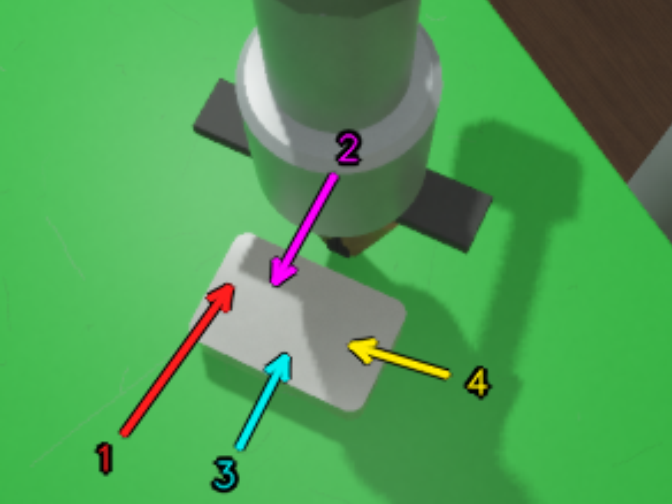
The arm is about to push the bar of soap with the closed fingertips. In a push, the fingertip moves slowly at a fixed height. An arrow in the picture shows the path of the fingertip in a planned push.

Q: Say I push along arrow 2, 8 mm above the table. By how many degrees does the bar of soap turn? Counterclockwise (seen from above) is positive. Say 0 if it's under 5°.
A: 12
